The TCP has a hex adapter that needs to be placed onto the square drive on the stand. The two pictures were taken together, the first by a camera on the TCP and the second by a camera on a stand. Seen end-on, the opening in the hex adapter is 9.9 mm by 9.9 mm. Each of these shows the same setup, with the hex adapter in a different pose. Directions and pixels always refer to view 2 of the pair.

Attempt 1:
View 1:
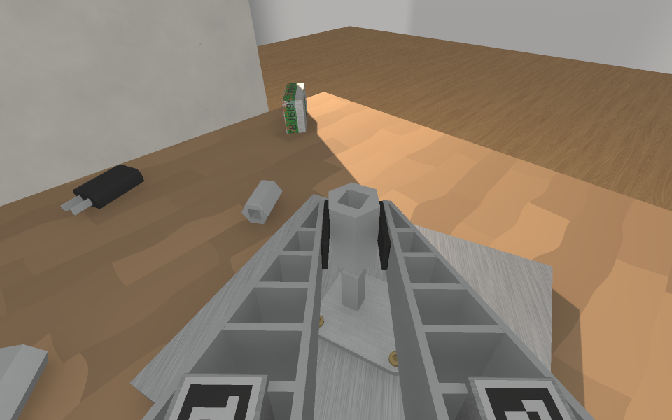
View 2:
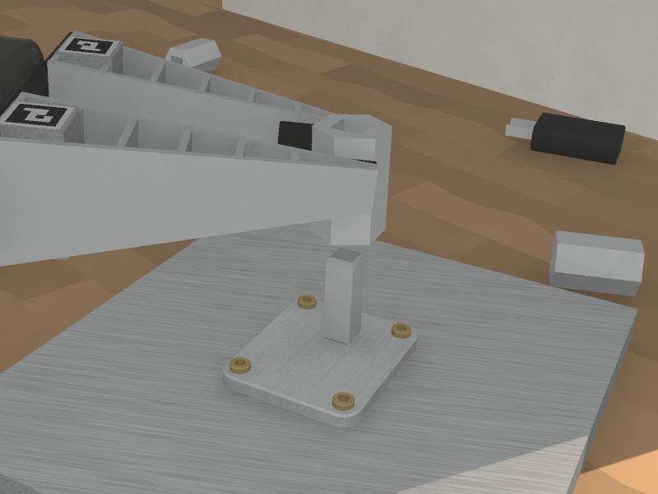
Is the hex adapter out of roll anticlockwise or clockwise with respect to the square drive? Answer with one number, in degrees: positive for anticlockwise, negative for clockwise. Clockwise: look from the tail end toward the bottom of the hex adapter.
0.0

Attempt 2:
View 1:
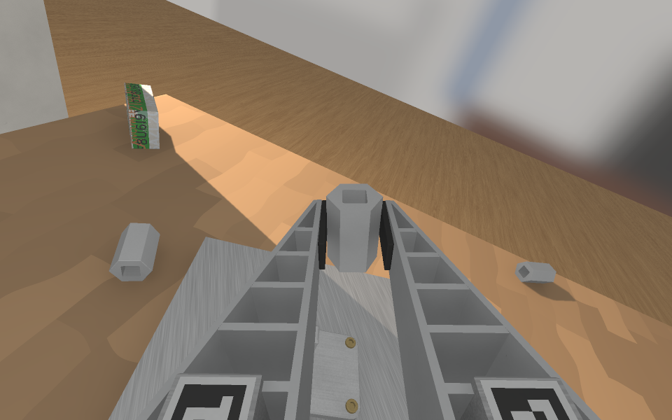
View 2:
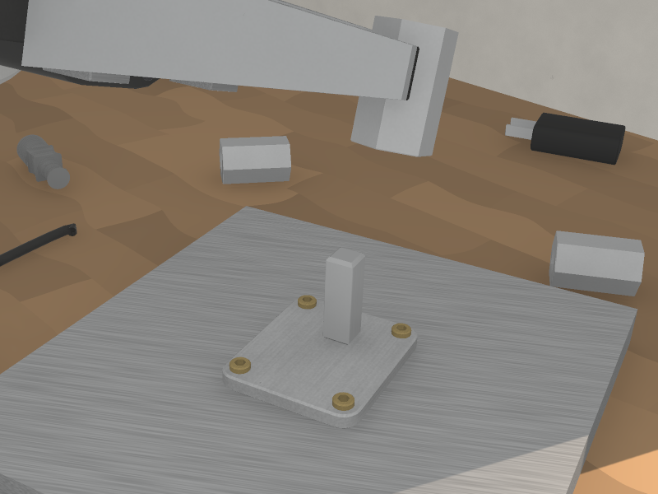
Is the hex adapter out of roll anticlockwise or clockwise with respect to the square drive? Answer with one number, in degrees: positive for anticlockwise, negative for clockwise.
0.0

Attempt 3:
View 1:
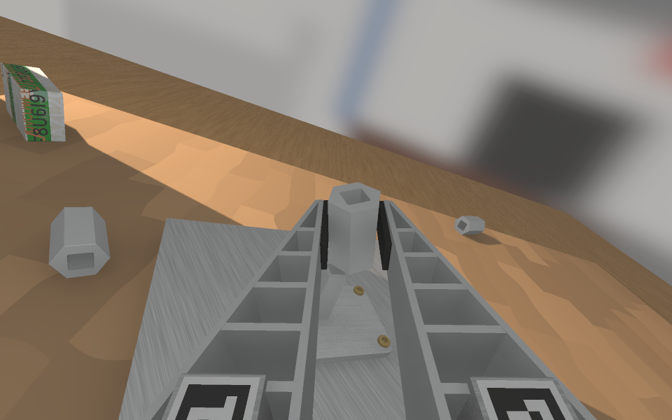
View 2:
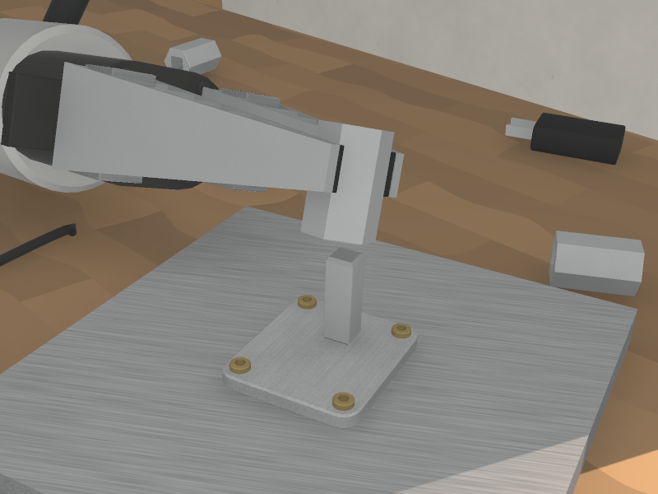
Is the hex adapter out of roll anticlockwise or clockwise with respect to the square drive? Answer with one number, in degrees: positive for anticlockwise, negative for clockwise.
+2.7
